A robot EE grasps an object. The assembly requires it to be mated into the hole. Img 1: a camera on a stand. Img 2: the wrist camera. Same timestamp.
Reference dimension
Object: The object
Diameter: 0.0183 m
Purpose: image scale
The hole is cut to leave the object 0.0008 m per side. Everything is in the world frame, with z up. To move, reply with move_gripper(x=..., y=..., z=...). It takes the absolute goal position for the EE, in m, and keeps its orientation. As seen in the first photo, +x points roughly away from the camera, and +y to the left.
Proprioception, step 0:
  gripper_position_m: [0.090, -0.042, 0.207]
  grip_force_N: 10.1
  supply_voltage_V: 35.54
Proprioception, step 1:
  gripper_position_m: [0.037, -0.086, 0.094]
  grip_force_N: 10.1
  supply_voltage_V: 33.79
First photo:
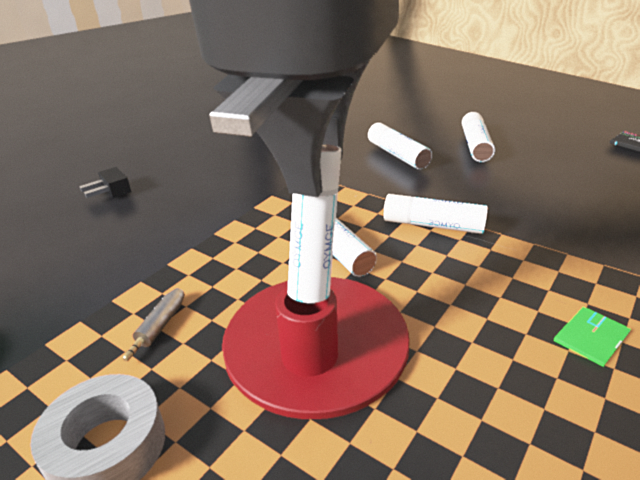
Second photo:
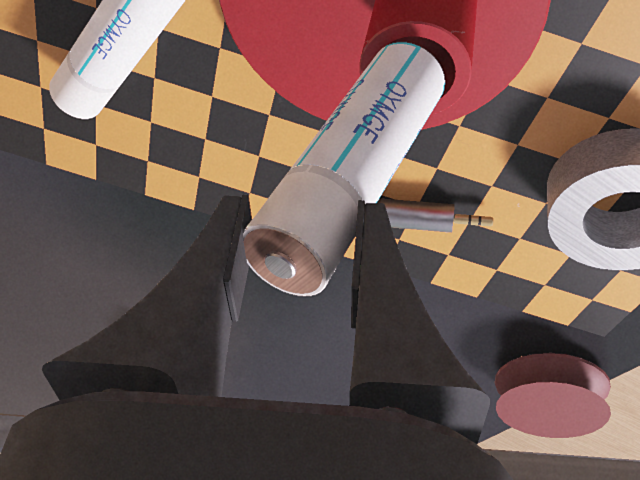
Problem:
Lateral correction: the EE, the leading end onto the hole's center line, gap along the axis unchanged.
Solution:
move_gripper(x=0.036, y=-0.085, z=0.094)

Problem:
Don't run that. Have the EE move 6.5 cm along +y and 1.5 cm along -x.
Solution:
move_gripper(x=0.022, y=-0.021, z=0.094)
